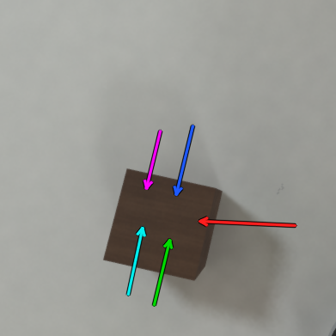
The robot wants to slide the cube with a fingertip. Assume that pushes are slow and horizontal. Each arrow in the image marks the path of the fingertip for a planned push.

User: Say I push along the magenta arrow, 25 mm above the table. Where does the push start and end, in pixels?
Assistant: From (160, 131) to (146, 188)

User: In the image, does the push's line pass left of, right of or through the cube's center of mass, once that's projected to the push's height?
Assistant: Left of it

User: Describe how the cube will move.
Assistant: It slides, and turns counterclockwise by about 20° (seen from above).
